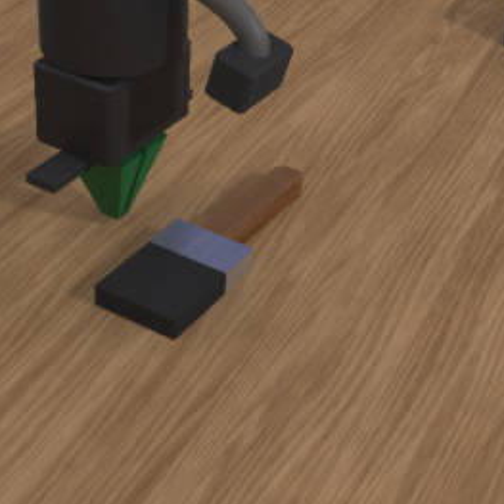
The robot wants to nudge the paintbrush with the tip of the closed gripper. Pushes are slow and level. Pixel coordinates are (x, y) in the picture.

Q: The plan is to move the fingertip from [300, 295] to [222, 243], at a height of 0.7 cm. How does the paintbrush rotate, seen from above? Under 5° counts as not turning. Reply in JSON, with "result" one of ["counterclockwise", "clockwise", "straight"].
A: {"result": "counterclockwise"}
